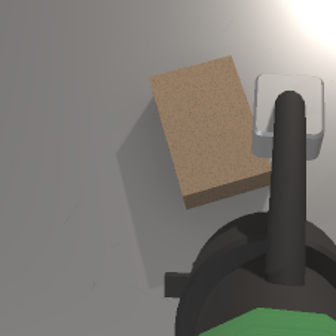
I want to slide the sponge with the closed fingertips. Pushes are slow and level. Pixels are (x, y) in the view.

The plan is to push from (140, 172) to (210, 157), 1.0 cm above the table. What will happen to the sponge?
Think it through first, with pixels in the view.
In the view, it goes mostly right.
The center of mass is at (209, 130).
The push's line passes below the center of mass.
Pushing right, below the center of mass, turns it counterclockwise.
Answer: It slides, and turns counterclockwise by about 30° (seen from above).
